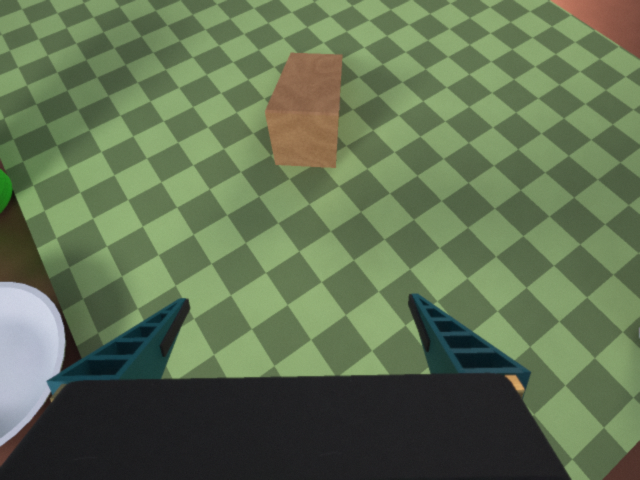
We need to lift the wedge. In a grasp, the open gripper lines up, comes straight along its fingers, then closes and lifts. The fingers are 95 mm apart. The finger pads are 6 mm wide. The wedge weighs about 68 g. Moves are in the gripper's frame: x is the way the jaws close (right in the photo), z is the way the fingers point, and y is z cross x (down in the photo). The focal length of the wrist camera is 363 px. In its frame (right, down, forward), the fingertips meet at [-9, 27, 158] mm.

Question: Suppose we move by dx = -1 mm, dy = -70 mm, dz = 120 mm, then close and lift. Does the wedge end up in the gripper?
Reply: Yes.

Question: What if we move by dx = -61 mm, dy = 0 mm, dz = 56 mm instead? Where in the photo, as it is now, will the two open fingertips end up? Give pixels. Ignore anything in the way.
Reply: [114, 247] and [280, 244]

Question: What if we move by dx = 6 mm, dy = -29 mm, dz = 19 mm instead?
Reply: [206, 224] and [418, 220]

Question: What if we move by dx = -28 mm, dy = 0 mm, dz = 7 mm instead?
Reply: [132, 295] and [342, 291]

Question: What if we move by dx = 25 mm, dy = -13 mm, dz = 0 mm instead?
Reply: [244, 276] and [471, 272]

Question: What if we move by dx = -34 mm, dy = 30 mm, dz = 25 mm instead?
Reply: [150, 323] and [328, 319]
